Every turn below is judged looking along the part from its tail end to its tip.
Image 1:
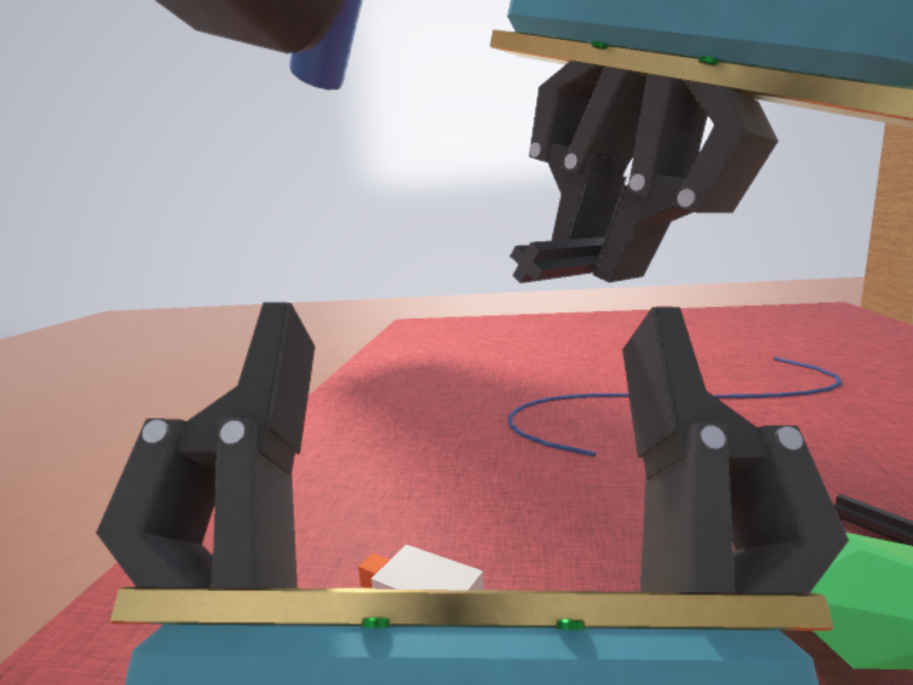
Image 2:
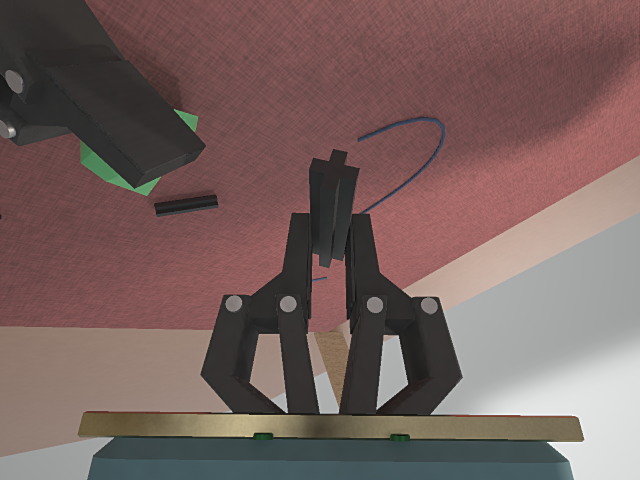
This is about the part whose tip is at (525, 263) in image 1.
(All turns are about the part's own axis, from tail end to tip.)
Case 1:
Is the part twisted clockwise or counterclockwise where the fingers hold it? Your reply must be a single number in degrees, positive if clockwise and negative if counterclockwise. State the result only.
-15.1
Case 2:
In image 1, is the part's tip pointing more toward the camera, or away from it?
Toward
